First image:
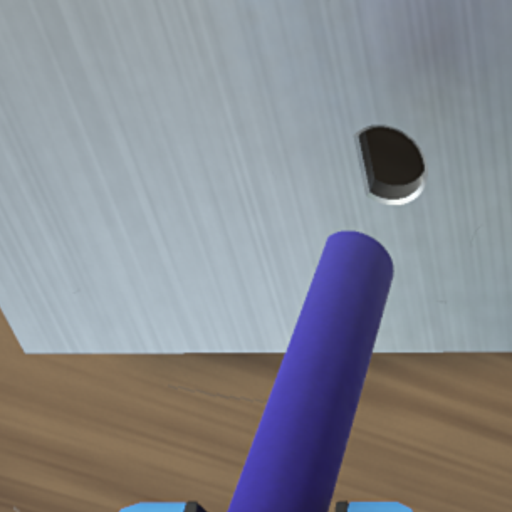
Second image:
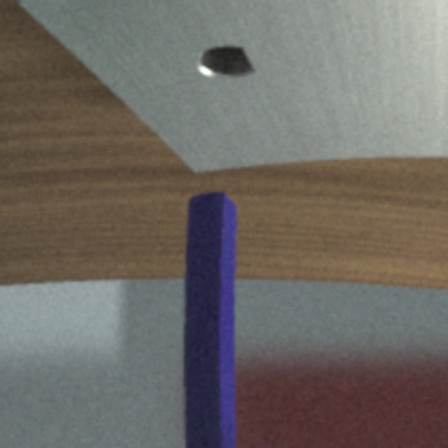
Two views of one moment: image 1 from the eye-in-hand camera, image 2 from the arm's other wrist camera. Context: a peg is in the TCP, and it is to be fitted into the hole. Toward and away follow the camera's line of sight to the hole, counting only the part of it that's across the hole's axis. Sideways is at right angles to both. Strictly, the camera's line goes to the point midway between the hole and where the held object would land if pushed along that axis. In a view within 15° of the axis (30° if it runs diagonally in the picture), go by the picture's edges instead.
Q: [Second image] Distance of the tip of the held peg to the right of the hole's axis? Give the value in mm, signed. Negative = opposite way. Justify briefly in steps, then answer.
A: Tip at (215, 201), hole at (228, 62)
Gap along the axis ≈ 29.3 mm
Pushed straight in, it lands at (226, 65)
Its miss has a component of 2.2 px to the left
Scale that way ≈ 5.23 px/mm
Offset = 2.2 / 5.23 = 0.4 mm
So: -0.4
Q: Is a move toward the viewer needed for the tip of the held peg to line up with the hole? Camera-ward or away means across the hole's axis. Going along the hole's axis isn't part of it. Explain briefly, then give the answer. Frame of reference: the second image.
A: The second image: tip at (215, 201), hole at (228, 62)
The first image: tip at (356, 265), hole at (386, 166)
Let g be the gap along the axis, d the offset away from the second image's camera, and s the offset to the right in the second image
s ≈ -0.4 mm
In the second image it looks 25.5 mm out along the axis: 0.85 g + 0.52 d = 25.5
In the first image it looks 13.0 mm out along the axis: 0.48 g - 0.87 d + 0.12 s = 13.0
Solving: g = 29.3 mm, d = 1.2 mm
So: Yes
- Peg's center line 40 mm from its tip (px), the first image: (289, 472)
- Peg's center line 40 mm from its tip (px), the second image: (212, 422)
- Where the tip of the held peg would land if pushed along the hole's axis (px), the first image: (390, 160)
